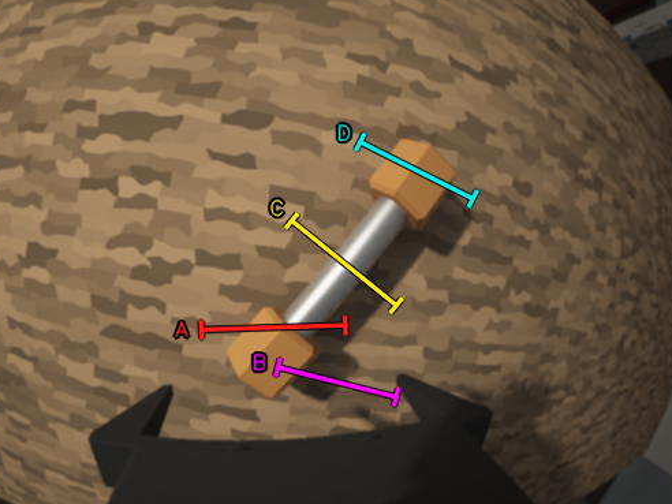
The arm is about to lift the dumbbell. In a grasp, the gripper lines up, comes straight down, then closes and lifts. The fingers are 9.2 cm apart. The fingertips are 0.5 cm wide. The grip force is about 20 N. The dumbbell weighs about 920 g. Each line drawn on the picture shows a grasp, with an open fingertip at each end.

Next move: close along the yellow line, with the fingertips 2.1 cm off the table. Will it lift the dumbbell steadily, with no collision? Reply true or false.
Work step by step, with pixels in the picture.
Open fingertips: [291, 220] and [396, 305]
Way in: clear.
The fingers overlap it by 1.2 cm from their tips.
Width at the pads: 2.3 cm
Once gripped, the pads press on it head-on.
Weight: about 920 g
Center of mass: [346, 267], 0.2 cm horizontally from the middle of where it's gripped
The pads can hold that.
Answer: true
